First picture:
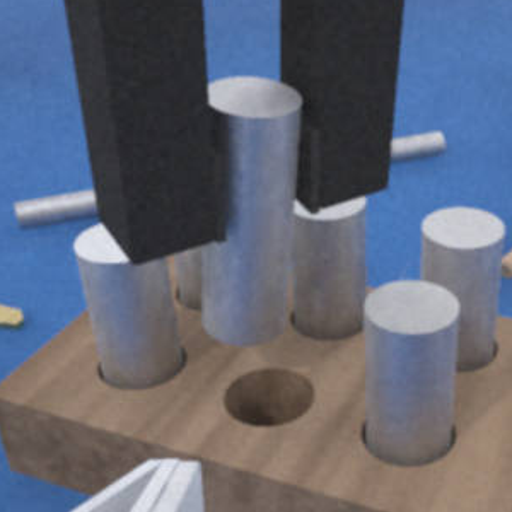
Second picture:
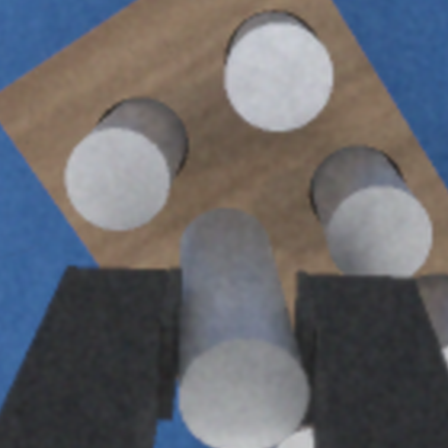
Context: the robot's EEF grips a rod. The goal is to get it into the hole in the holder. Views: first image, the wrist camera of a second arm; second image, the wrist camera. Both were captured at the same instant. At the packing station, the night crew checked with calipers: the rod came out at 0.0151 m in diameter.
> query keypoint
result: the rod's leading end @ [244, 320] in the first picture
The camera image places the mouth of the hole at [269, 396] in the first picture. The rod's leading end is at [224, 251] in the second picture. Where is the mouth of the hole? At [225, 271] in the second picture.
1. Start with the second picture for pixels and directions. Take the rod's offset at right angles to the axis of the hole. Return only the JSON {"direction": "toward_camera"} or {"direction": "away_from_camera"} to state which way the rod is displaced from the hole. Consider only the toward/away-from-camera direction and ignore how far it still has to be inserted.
{"direction": "toward_camera"}

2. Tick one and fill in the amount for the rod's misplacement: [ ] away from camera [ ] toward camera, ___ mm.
Toward camera, 8 mm

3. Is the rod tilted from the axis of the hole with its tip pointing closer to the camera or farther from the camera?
closer
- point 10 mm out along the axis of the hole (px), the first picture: [265, 353]
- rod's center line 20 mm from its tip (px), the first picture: [247, 227]
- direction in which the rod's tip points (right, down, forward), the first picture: [-0.14, 0.80, 0.59]
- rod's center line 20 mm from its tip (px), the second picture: [232, 306]
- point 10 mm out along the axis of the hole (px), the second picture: [223, 291]
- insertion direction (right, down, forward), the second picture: [0.03, -0.20, 0.98]
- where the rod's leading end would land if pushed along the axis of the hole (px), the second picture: [227, 229]
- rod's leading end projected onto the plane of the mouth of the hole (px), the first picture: [250, 373]
